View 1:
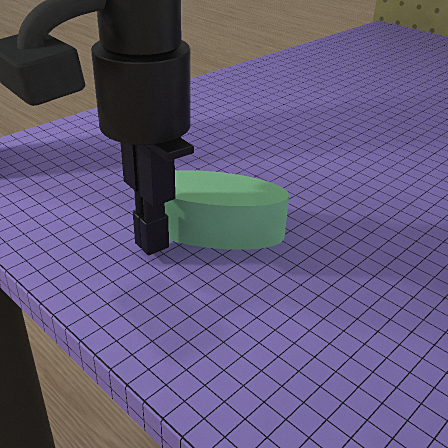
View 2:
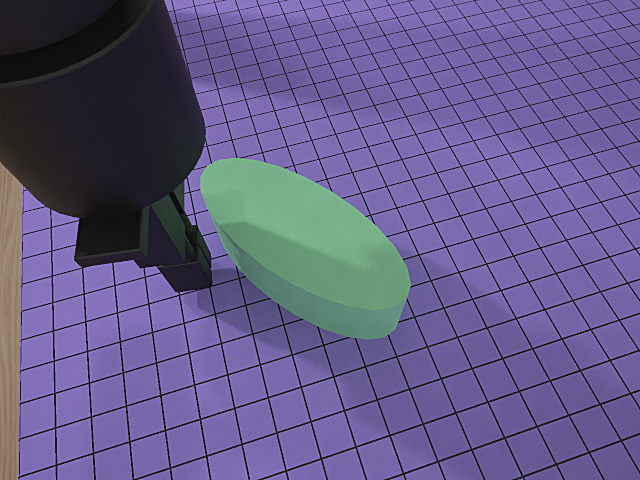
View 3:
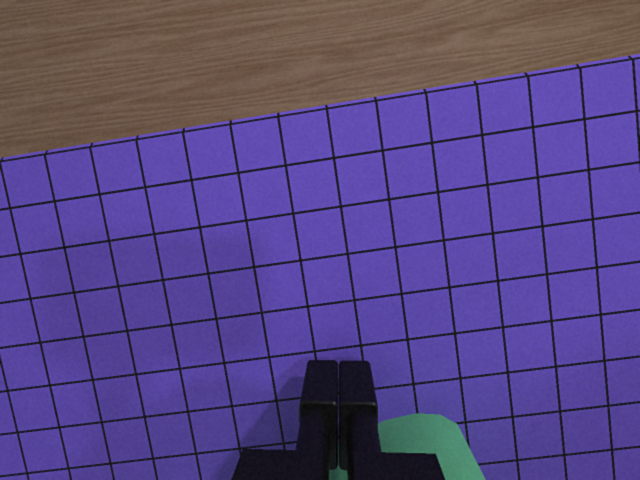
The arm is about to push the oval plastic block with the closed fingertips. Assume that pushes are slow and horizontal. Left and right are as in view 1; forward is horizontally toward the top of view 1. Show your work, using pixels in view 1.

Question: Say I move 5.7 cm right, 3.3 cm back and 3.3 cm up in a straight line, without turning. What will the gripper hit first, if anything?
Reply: Path of the gripper's tip: (152, 245) to (224, 237)
Height above the table: 0.8 cm to 4.1 cm
Nothing is in the way.
Answer: Nothing
